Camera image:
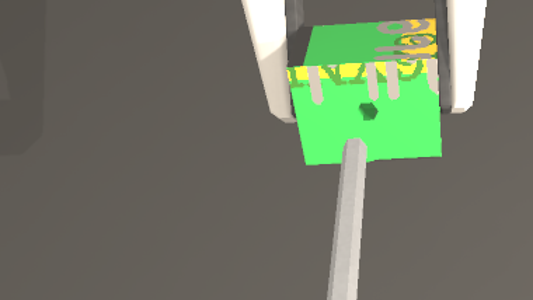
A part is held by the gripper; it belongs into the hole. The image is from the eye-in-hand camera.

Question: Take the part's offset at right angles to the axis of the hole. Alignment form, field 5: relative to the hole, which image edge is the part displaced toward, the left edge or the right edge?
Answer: Left edge

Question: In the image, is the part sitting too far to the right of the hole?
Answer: No

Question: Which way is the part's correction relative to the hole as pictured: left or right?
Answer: Right

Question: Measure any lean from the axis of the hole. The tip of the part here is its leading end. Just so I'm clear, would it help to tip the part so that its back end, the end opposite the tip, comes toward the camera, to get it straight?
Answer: Yes

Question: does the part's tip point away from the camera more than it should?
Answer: no

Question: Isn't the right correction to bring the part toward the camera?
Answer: No

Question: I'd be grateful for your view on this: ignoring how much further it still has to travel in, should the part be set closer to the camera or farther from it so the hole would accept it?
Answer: farther
